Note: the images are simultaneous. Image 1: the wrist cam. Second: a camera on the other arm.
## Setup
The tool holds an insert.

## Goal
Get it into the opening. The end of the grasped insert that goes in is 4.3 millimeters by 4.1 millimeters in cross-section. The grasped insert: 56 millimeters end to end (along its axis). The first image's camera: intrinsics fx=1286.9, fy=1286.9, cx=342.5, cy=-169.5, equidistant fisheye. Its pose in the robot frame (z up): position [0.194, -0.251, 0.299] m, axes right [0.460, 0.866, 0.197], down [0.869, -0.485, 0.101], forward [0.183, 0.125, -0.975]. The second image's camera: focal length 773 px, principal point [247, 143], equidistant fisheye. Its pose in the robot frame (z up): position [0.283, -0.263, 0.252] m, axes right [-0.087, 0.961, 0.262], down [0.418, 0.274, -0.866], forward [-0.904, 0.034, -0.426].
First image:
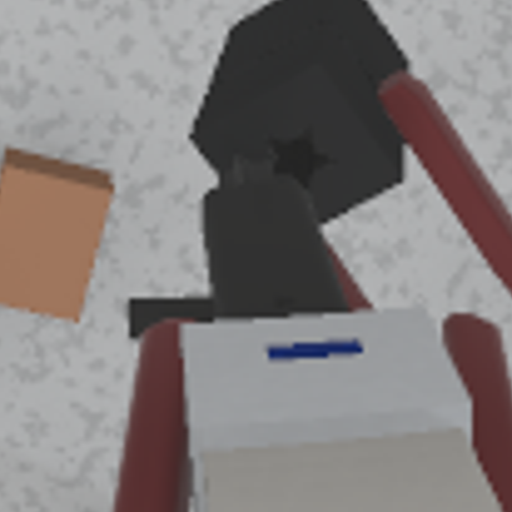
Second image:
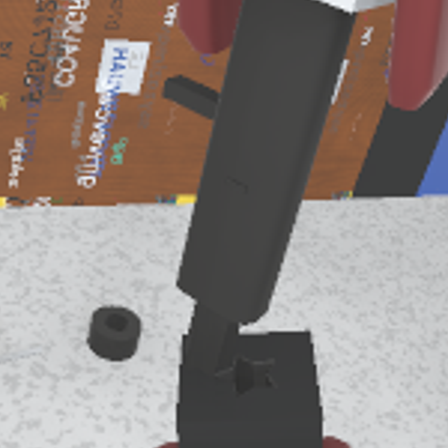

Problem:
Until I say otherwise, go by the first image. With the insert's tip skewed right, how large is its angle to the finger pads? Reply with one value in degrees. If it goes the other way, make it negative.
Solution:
-8
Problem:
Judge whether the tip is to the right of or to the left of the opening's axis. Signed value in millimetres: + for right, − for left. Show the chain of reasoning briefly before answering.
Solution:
Tip at [246, 176], opening at [296, 160]
Gap along the axis ≈ 0.7 mm
Pushed straight in, it lands at [247, 172]
Its miss has a component of 44.6 px left
Scale that way ≈ 12.95 px/mm
Offset = 44.6 / 12.95 = 3.4 mm
Final answer: -3.4
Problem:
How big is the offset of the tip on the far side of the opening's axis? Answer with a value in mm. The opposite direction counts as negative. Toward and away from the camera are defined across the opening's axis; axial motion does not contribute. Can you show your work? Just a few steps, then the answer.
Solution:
The first image: tip at [246, 176], opening at [296, 160]
The second image: tip at [204, 361], opening at [247, 374]
Let g be the gap along the axis, d the offset away from the first image's camera, and s the offset to the right in the first image
s ≈ -3.4 mm
In the first image it looks 2.0 mm out along the axis: 0.48 g + 0.88 d + 0.03 s = 2.0
In the second image it looks 1.2 mm out along the axis: 0.75 g - 0.45 d - 0.48 s = 1.2
Solving: g = 0.6 mm, d = 2.0 mm
Final answer: 2.0
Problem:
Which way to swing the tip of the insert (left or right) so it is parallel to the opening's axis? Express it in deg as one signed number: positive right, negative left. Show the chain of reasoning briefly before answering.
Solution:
Tip at [246, 176]
30 mm back along its center line: [294, 366]
If it were straight, that would be at [179, 421]
The difference has a component of 98.2 px right
At about 17.83 px/mm, that's 98.2 / 17.83 = 5.5 mm
Its rear end leans asin(5.5 / 30) = 11° that way, so its tip points left
Final answer: 11
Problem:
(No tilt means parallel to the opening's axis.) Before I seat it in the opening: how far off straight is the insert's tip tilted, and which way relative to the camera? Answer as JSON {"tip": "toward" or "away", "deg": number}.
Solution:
{"tip": "away", "deg": 10}
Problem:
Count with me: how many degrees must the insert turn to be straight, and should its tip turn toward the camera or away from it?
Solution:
10 degrees, toward the camera.
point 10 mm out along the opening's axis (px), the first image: [282, 226]
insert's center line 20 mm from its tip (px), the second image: [256, 166]
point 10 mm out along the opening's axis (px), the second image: [244, 282]
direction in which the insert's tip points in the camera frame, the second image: [-0.23, 0.88, 0.41]
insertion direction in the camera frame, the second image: [0.02, 0.91, 0.41]
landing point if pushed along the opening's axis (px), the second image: [204, 367]
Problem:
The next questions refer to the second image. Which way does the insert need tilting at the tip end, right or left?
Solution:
Right
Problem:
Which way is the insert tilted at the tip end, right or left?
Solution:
Left
